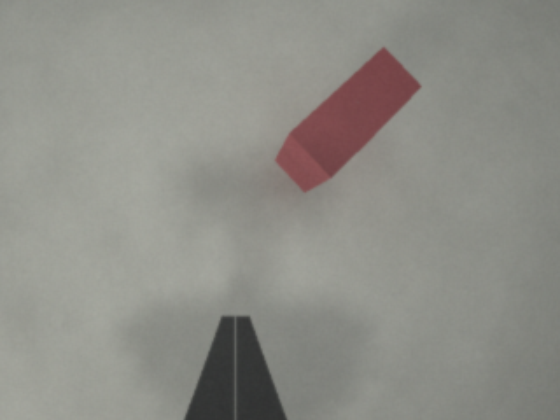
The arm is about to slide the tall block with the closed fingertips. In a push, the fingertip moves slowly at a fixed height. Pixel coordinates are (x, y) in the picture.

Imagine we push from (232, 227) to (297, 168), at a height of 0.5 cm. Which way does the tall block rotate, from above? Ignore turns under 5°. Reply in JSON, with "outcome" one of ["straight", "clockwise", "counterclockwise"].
{"outcome": "straight"}
